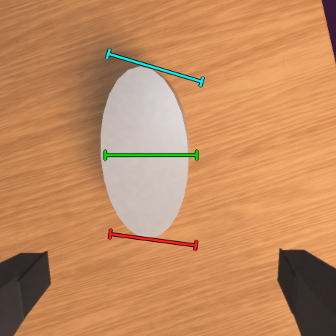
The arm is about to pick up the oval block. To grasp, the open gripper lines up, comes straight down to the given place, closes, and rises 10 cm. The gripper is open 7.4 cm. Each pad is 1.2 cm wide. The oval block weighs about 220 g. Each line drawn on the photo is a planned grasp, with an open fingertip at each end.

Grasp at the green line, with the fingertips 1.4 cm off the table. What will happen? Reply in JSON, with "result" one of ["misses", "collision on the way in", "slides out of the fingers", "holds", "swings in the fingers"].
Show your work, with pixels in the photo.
Open fingertips: [105, 155] and [196, 155]
Way in: clear.
The fingers overlap it by 2.5 cm from their tips.
Width at the pads: 6.2 cm
Once gripped, the pads press on it head-on.
Weight: about 220 g
Center of mass: [149, 151], 0.4 cm horizontally from the middle of where it's gripped
The pads can hold that.
Answer: {"result": "holds"}
